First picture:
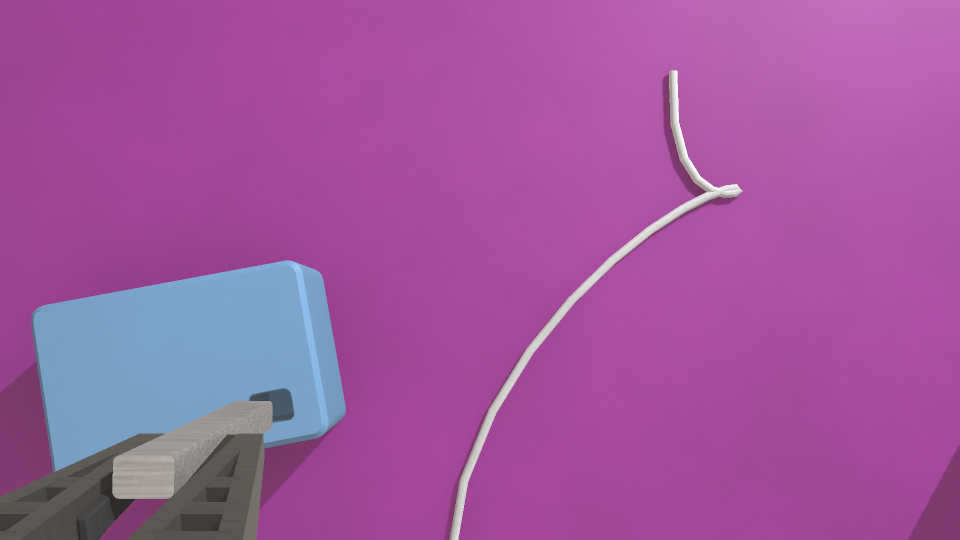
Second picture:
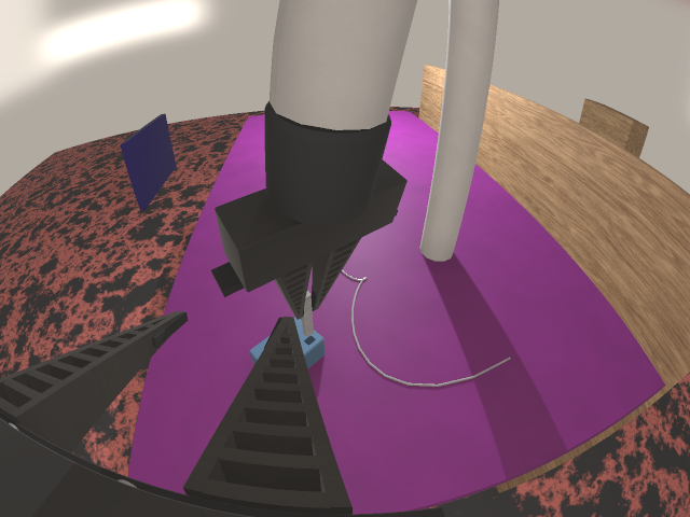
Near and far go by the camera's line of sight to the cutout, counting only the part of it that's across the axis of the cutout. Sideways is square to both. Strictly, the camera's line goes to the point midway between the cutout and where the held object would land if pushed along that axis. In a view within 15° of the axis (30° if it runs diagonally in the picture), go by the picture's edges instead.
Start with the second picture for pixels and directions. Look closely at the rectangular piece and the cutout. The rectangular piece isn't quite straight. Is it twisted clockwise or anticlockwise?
clockwise
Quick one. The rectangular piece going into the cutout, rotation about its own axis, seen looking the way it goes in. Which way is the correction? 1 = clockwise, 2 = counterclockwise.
2
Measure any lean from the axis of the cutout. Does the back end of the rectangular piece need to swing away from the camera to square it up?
Yes
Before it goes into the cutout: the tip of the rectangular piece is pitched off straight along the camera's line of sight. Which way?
Away from the lens
